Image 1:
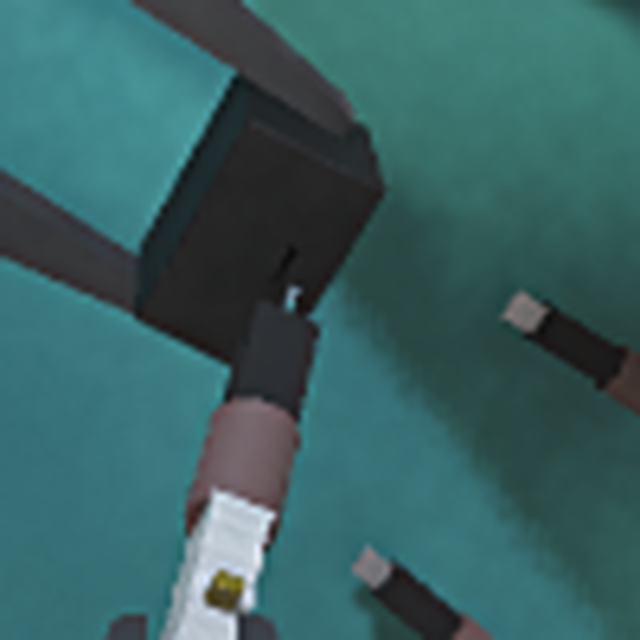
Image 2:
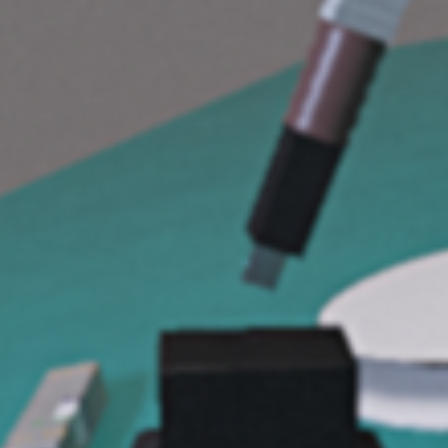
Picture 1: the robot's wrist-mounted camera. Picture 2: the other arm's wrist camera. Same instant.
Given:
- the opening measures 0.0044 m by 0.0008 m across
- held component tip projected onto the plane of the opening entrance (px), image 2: (257, 336)
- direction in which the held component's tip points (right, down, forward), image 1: [0.21, -0.70, 0.68]
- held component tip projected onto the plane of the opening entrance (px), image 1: (285, 277)
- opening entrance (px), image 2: (250, 338)
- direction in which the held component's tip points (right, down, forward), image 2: [-0.35, 0.88, 0.33]
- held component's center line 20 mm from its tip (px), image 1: (249, 450)
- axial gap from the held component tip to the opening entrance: 5.9 mm
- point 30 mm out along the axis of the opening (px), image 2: (246, 63)
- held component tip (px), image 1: (288, 300)
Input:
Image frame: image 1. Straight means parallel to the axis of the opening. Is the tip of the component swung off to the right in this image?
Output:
Yes.
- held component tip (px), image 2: (256, 285)
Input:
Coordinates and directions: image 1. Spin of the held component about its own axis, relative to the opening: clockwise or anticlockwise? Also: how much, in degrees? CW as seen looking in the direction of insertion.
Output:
Unclear from this view: somewhere between 1° clockwise and 32° anticlockwise. A closer look or another angle would help.
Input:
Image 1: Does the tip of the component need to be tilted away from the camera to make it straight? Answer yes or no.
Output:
yes
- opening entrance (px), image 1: (284, 266)
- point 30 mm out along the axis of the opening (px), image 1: (300, 395)
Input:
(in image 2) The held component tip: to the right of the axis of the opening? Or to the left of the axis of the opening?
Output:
right
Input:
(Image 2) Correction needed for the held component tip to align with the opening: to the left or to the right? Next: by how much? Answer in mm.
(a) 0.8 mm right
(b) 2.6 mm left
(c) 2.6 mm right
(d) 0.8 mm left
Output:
d
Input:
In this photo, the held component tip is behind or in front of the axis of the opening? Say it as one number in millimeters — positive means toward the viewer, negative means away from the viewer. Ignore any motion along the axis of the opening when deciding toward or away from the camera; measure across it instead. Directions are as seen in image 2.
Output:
-0.6
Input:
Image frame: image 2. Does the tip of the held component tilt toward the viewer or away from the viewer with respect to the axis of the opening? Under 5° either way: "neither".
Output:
neither
